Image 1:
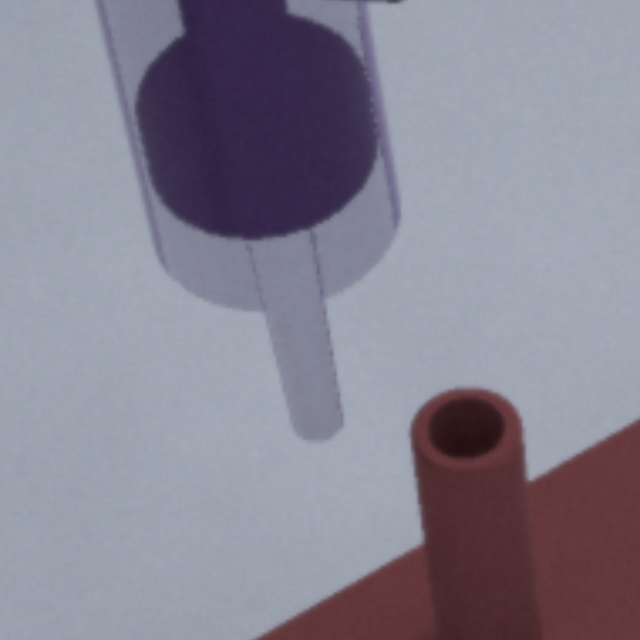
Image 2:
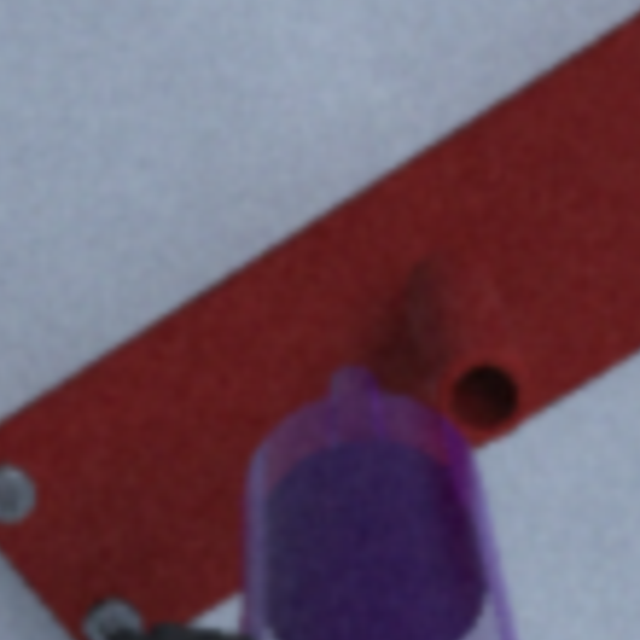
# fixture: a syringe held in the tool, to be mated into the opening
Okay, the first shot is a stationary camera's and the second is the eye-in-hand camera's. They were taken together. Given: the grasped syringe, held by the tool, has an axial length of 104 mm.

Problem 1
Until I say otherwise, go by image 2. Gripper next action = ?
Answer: Move the syringe 11.2 mm to the right and 4.2 mm away from the viewer. Then slide it straight in.
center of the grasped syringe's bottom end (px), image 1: (318, 422)
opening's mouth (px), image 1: (466, 428)
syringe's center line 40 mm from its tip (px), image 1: (247, 77)
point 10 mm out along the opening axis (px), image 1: (457, 348)
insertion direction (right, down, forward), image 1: [0.01, 0.58, 0.81]
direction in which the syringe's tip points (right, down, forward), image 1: [0.04, 0.58, 0.81]
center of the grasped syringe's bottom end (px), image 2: (352, 387)
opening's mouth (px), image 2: (484, 398)
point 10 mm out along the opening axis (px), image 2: (498, 442)
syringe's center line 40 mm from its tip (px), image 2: (373, 593)
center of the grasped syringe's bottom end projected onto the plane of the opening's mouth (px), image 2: (352, 386)
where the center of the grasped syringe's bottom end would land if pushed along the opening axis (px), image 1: (318, 423)
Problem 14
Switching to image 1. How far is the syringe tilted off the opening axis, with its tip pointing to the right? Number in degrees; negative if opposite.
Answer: 2
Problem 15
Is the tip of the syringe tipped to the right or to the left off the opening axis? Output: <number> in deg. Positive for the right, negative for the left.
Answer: 2
